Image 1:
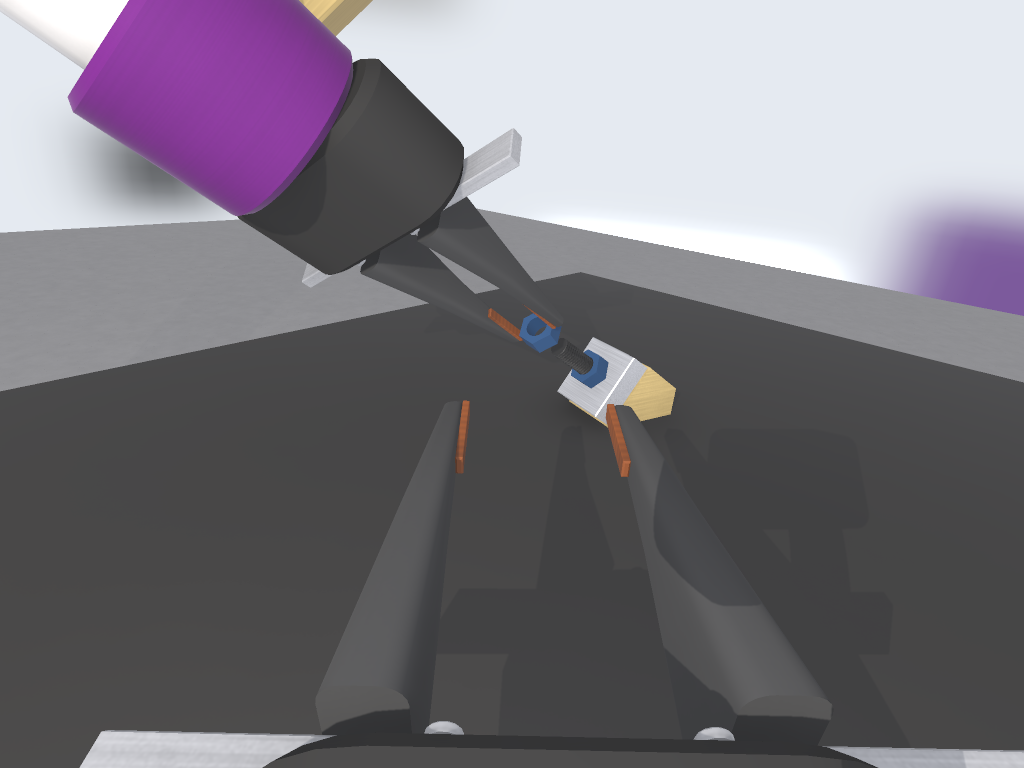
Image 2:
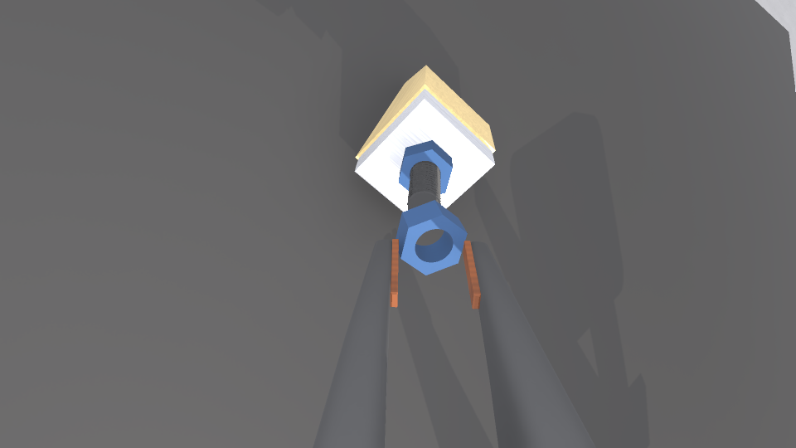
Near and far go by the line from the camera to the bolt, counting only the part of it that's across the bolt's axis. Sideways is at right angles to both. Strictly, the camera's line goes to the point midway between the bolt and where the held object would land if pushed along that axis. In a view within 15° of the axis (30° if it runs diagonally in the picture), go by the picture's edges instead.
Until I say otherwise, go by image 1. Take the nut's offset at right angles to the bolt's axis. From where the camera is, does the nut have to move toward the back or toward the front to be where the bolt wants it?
back

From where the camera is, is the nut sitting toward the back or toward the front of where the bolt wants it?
front

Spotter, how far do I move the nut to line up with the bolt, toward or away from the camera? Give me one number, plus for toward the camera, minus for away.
-1 mm

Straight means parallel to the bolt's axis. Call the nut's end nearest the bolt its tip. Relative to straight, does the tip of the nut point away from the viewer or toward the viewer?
away

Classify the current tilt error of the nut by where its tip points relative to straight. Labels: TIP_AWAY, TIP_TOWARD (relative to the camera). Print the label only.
TIP_AWAY

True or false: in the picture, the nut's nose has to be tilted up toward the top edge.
True

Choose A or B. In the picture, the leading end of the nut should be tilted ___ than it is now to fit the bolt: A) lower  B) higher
B
